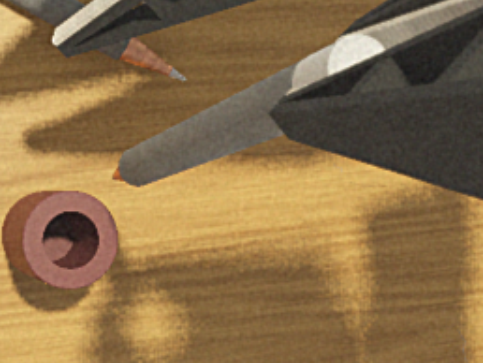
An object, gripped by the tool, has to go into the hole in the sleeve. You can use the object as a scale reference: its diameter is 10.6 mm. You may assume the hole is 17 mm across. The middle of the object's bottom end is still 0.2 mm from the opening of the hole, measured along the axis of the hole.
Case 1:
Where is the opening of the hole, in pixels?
[71, 240]

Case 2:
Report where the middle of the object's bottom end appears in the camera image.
[113, 177]

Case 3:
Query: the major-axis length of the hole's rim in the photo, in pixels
58

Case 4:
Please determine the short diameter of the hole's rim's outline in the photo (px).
56

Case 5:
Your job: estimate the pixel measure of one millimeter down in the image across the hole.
3.4

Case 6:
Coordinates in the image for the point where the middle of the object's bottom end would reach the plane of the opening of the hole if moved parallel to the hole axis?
[112, 177]

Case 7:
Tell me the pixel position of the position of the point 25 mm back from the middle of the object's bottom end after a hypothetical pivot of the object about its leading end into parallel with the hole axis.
[139, 175]

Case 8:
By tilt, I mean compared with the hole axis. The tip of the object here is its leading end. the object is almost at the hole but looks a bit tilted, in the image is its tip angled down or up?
its tip is angled down.

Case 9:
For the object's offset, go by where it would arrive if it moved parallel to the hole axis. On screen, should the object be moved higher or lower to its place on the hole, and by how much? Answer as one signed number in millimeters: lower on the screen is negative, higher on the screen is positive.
-18.1 mm

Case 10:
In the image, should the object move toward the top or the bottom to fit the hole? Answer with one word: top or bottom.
bottom
